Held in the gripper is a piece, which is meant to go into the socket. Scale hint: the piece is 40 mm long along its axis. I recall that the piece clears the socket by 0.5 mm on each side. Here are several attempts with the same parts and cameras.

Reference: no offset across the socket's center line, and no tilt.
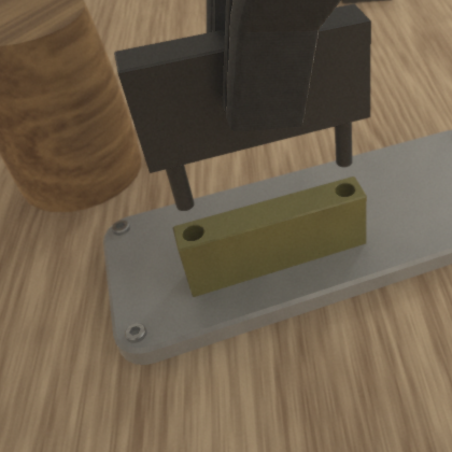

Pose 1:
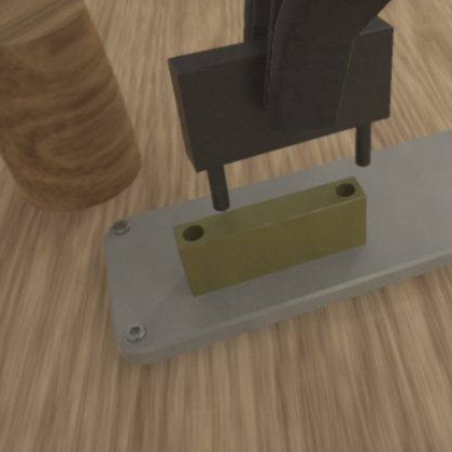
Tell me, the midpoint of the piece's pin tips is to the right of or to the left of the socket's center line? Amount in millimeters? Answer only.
6.8 mm right
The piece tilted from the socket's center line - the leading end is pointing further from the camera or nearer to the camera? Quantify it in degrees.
4° nearer
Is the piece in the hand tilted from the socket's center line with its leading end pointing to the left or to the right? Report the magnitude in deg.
2° left
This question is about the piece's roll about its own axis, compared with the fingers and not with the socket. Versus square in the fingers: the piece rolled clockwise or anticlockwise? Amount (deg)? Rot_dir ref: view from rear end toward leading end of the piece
6° anticlockwise
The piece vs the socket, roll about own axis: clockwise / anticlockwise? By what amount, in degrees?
6° anticlockwise
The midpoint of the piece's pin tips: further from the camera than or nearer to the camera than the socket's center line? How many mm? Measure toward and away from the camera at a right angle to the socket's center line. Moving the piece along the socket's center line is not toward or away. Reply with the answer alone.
6.7 mm further

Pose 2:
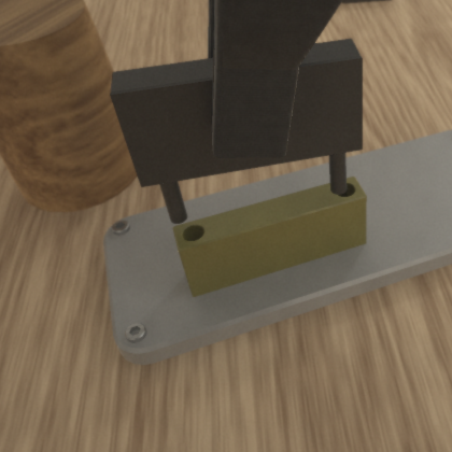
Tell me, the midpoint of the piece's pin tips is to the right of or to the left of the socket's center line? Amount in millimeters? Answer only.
2.5 mm left
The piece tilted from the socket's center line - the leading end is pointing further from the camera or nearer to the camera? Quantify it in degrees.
0°
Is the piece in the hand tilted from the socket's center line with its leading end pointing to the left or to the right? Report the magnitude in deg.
0°
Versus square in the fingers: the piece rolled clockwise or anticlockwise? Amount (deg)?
1° anticlockwise
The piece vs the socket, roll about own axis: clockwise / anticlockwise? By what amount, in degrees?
8° clockwise
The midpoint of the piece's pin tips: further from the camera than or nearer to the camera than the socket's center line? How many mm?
0.2 mm nearer

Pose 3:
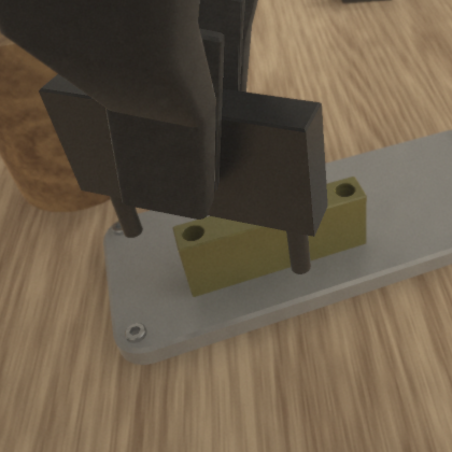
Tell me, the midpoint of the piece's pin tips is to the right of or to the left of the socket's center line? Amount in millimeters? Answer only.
14.5 mm left
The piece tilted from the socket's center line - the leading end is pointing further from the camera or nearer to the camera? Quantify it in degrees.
0°
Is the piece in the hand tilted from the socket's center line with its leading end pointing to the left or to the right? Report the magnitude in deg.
0°
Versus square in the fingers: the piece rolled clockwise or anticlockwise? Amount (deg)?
10° clockwise
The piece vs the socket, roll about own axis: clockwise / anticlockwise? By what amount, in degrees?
37° clockwise
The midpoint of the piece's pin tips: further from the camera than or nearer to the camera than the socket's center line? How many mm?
17.1 mm nearer

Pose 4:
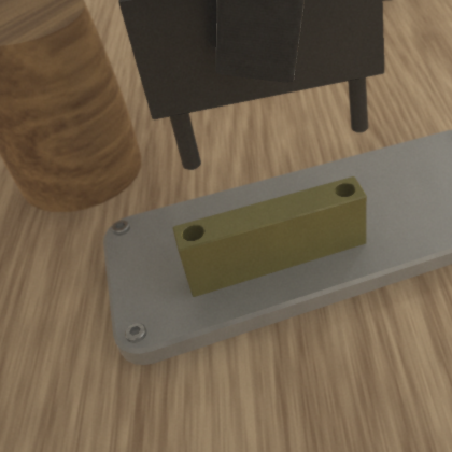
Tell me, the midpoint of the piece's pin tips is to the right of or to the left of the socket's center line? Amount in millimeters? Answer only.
3.7 mm right
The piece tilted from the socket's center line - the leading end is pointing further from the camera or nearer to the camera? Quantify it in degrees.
7° nearer
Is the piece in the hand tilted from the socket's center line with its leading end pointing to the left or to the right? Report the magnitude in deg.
1° right
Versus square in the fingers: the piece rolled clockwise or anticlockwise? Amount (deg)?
15° anticlockwise
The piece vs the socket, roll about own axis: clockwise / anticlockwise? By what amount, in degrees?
4° clockwise
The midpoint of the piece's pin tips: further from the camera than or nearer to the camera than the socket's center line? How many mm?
0.4 mm further

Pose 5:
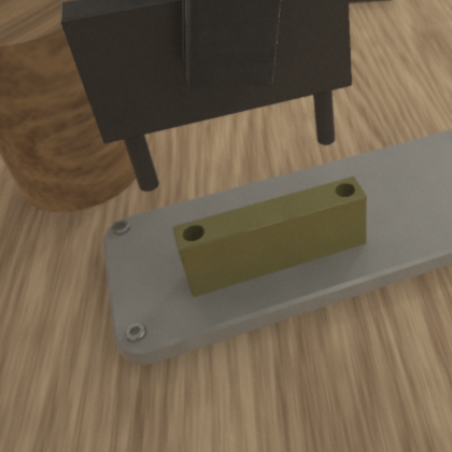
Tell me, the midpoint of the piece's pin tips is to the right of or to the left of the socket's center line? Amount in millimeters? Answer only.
5.1 mm left
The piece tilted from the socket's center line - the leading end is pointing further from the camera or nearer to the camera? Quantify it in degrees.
3° nearer
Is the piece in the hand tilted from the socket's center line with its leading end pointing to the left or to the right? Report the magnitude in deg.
0°
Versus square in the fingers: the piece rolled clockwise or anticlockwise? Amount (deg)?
0°
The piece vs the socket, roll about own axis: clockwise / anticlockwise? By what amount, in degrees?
0°
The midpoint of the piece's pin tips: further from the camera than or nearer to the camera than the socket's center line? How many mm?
5.7 mm nearer

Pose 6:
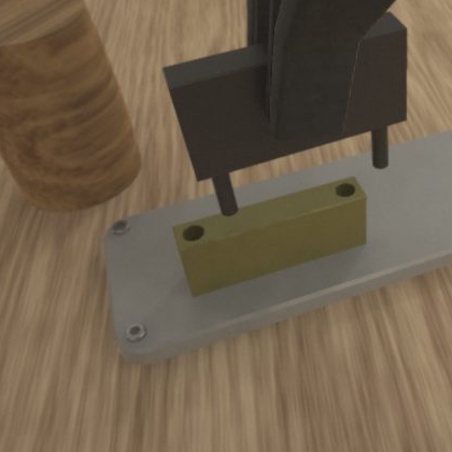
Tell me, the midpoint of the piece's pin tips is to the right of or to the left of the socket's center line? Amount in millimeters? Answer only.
9.5 mm right
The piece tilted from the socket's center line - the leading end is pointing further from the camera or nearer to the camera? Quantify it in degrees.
1° further
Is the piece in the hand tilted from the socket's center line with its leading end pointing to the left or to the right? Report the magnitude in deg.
2° right
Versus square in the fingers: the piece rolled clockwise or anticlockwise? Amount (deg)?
1° anticlockwise
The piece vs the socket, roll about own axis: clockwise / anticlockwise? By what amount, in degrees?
0°
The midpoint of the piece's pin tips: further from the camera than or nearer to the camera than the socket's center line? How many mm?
1.5 mm further

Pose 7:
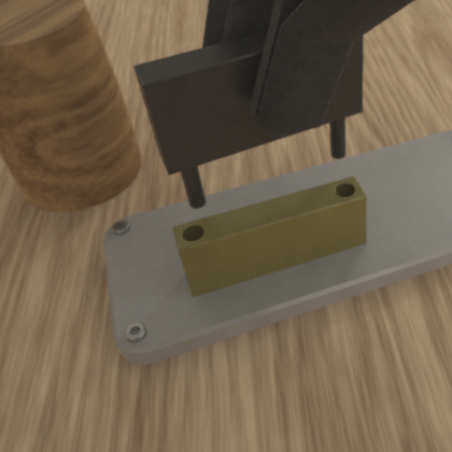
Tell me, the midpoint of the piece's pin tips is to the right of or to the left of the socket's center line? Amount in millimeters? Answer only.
1.0 mm right
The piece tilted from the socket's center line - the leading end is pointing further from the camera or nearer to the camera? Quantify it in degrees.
1° further
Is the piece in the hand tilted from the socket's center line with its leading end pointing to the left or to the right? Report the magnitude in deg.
0°
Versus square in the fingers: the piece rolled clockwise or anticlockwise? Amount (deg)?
14° clockwise
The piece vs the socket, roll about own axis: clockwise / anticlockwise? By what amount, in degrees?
6° anticlockwise
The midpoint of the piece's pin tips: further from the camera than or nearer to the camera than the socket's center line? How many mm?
10.2 mm further
